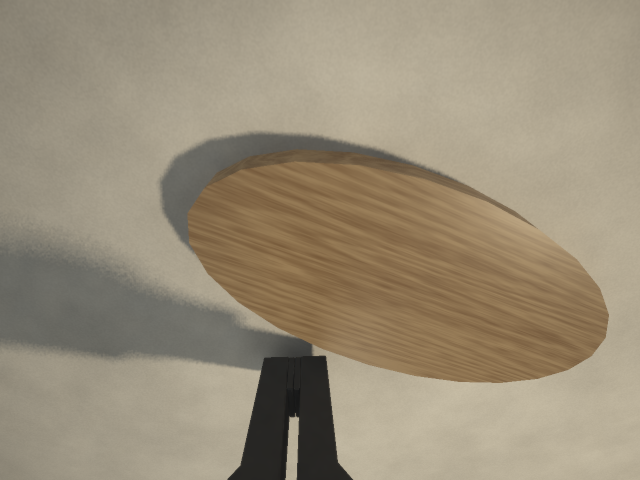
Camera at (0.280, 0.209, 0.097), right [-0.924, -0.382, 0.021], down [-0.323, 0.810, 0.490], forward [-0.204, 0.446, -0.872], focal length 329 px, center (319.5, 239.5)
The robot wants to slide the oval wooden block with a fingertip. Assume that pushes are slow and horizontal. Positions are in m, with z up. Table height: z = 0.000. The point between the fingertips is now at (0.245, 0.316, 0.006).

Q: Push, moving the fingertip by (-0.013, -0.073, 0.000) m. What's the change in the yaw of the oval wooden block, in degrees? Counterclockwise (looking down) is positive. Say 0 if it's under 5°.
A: -24
